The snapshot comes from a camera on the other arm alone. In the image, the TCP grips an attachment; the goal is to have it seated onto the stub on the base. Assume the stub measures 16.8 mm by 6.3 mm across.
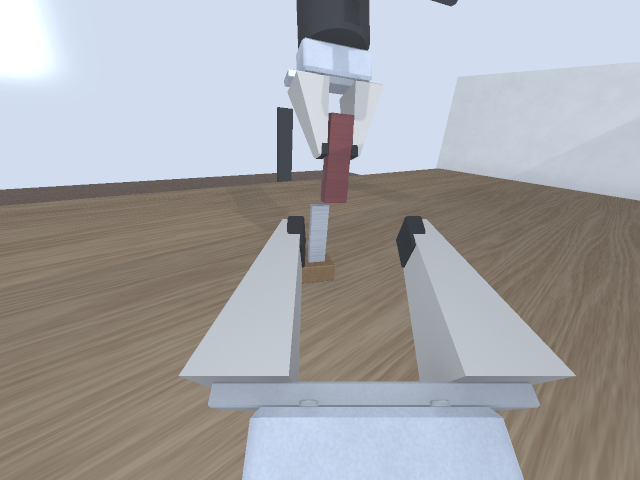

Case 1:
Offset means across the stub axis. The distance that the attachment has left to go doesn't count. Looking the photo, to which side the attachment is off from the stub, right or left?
Right
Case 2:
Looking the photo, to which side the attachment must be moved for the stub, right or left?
Left
